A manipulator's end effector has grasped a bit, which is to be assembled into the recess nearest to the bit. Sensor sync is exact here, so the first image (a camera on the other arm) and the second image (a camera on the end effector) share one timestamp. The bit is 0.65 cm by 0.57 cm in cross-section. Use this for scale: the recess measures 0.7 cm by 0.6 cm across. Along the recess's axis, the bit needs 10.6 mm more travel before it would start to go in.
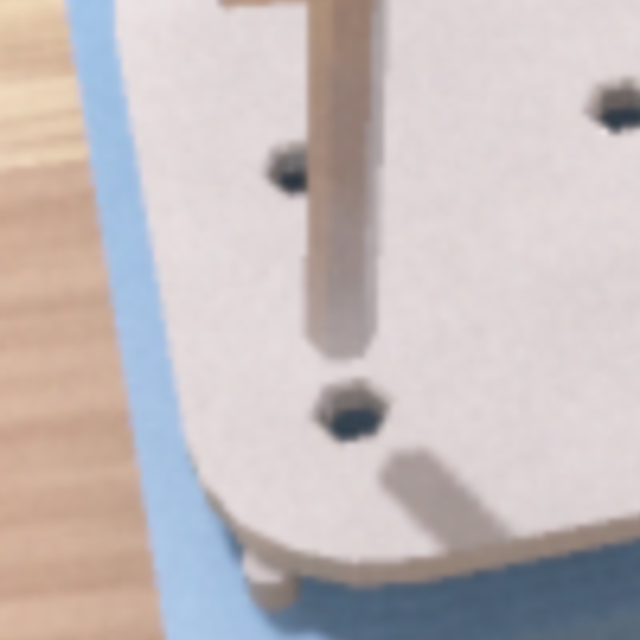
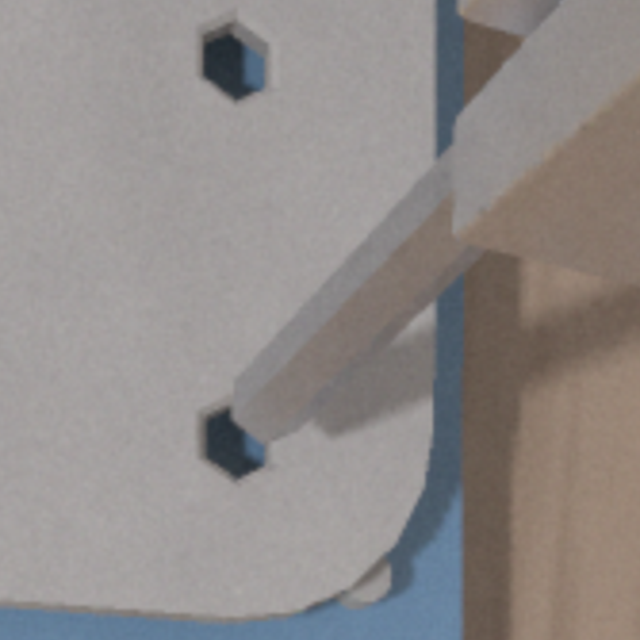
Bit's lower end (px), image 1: [340, 337]
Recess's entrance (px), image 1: [352, 410]
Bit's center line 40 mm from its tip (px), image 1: [346, 65]
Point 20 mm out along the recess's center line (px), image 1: [330, 269]
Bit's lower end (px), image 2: [263, 408]
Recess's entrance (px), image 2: [239, 438]
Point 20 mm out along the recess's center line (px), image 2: [286, 379]
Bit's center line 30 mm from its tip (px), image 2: [394, 274]
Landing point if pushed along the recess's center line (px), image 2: [239, 438]
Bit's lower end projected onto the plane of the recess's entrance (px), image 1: [352, 410]
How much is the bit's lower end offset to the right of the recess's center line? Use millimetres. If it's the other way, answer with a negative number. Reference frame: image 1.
0
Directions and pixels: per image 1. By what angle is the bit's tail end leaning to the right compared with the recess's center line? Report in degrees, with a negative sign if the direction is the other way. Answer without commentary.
6
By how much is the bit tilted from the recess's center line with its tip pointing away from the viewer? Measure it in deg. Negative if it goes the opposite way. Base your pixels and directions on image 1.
7
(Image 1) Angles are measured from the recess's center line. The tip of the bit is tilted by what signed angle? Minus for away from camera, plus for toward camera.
-7°
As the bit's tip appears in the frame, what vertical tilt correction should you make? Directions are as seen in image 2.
Tip tilted up
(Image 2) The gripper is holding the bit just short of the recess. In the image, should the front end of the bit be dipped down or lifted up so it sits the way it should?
up
